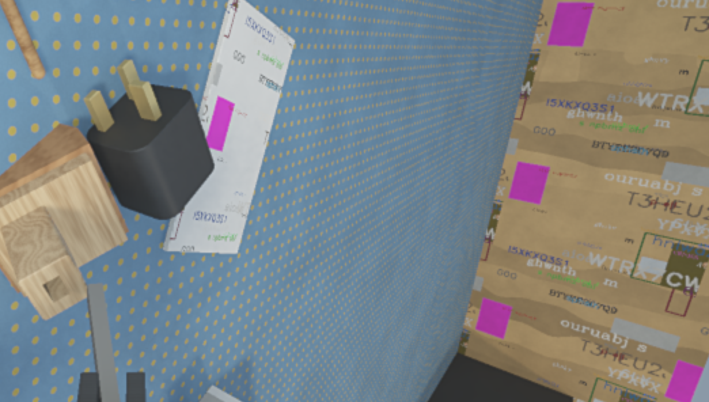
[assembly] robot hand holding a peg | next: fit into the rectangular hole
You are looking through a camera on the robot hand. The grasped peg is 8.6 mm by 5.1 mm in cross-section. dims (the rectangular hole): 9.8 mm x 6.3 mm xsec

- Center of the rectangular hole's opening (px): x=56, y=289
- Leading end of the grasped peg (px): x=94, y=290
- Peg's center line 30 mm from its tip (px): x=105, y=375
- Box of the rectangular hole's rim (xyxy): [41, 275, 70, 302]
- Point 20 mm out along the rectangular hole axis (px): x=74, y=332
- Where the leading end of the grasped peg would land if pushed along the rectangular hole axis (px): x=92, y=285

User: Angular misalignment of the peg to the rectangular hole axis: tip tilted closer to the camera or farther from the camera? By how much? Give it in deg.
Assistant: Closer, 10.2°

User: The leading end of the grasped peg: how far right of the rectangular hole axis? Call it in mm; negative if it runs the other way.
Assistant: 11.3

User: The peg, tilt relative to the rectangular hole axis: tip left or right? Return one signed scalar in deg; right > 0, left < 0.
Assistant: 15.5

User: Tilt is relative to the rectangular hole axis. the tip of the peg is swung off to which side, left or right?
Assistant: right

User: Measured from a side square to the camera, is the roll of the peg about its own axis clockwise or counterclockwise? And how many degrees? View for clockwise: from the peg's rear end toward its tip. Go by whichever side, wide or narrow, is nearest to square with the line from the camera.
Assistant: Clockwise, 6.4°

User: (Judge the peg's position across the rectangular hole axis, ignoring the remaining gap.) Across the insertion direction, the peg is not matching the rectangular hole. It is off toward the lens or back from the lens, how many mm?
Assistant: Back from the lens, 6.0 mm.

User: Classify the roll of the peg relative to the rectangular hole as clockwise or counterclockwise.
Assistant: Clockwise

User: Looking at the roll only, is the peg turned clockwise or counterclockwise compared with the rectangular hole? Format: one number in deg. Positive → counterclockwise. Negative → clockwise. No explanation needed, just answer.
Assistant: -20.5
